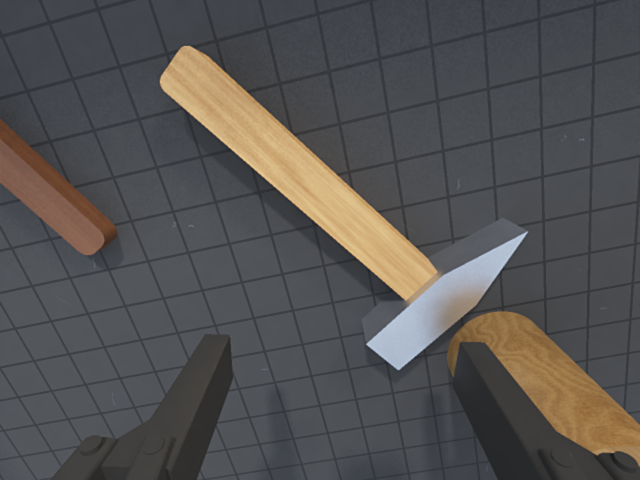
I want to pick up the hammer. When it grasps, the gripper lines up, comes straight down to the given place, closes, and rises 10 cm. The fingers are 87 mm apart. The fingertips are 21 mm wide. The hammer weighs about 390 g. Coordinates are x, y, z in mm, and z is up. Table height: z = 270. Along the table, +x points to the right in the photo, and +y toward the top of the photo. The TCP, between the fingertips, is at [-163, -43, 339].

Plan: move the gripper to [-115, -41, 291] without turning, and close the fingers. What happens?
It's held firmly, and lifts cleanly.

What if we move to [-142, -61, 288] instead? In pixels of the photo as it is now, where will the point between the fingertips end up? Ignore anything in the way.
[376, 327]

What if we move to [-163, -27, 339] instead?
[344, 323]
